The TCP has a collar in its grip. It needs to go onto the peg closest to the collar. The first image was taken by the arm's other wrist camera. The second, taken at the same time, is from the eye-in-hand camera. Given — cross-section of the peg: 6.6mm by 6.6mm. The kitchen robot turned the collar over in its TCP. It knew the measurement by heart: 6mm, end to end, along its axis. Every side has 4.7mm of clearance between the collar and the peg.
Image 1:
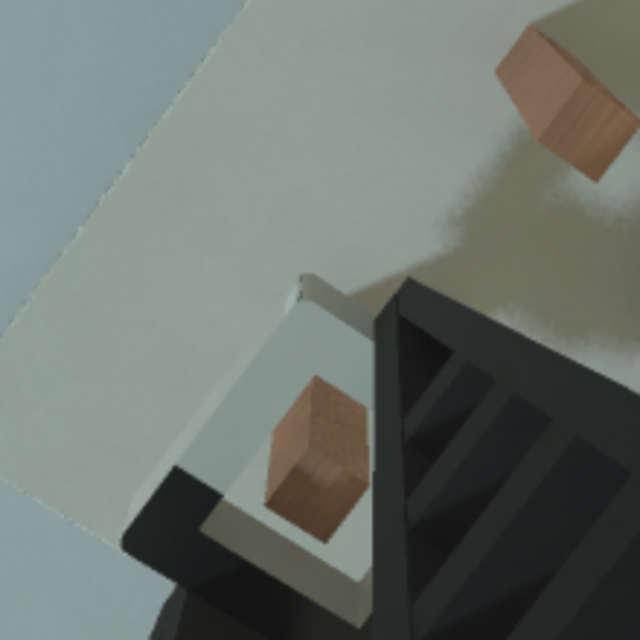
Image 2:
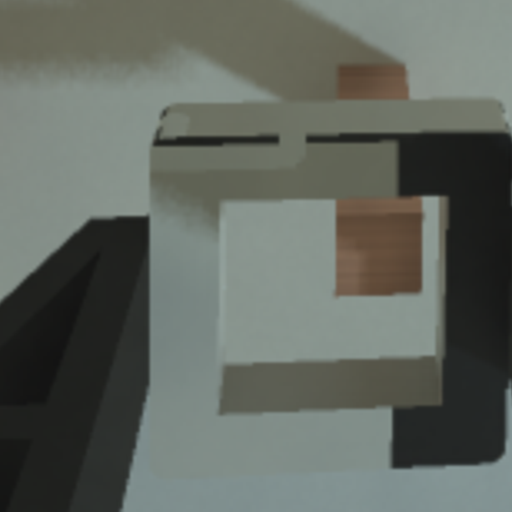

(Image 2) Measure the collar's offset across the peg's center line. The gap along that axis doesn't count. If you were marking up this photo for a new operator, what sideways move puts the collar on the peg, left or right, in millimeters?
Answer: Right, 4 mm
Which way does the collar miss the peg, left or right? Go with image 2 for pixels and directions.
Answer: left
